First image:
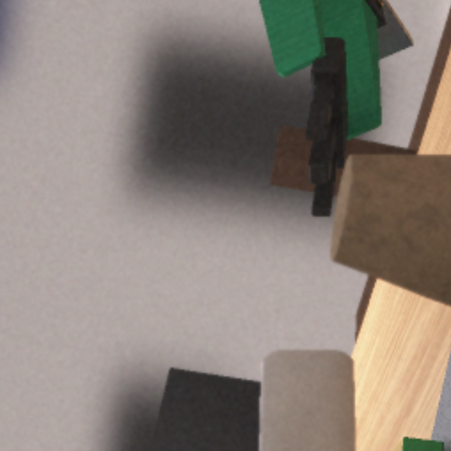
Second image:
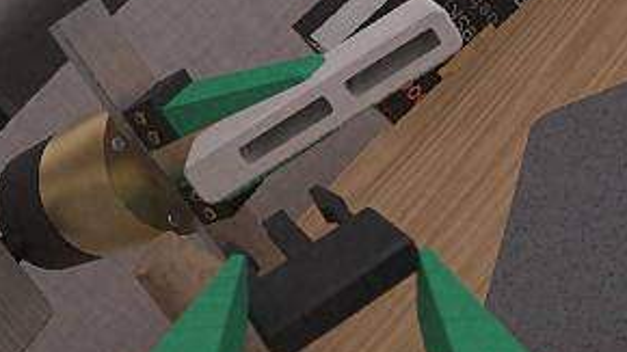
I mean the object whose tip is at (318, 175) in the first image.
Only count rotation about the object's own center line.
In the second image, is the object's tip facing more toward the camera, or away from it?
away

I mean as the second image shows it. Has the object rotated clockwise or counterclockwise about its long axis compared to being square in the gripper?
counterclockwise

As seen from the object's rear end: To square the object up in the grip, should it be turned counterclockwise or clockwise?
clockwise

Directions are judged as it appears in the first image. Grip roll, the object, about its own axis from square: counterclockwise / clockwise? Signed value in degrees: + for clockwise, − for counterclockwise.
27
